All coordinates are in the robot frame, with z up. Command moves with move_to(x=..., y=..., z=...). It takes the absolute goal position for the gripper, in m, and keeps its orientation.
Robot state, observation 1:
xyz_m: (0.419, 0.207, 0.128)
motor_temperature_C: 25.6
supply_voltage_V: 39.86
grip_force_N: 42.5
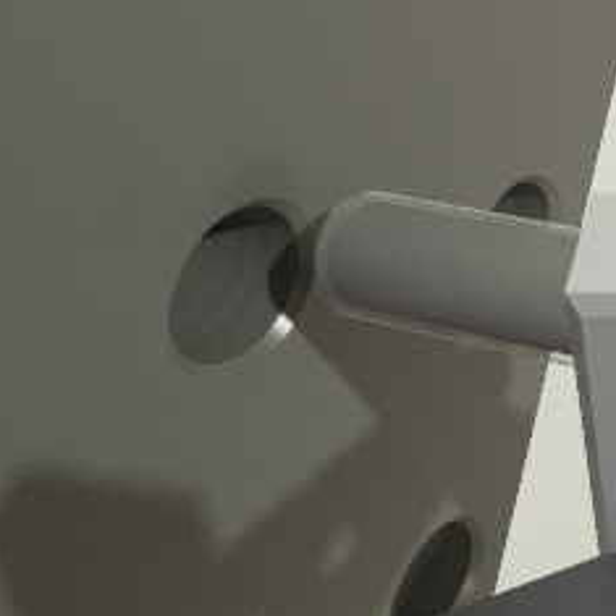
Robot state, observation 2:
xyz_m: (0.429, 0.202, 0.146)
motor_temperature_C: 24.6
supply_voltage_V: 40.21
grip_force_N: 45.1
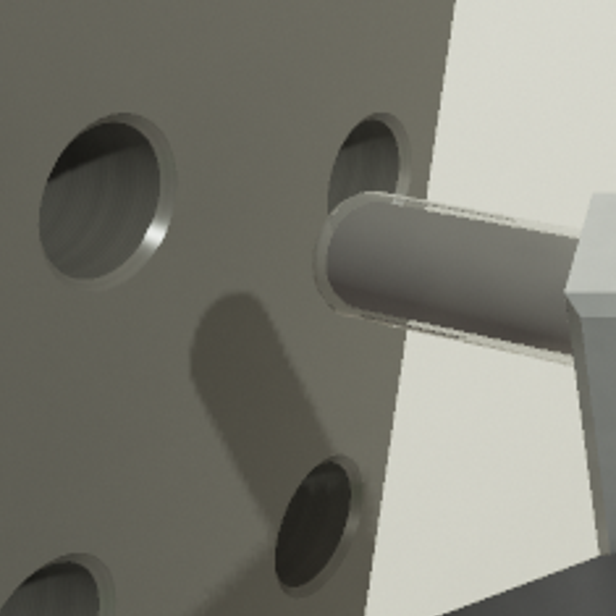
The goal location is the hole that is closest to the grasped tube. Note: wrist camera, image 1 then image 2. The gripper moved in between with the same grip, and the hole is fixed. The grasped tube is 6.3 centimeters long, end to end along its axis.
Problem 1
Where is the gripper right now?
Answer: (0.429, 0.202, 0.146)
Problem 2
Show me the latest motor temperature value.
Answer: 24.6 C
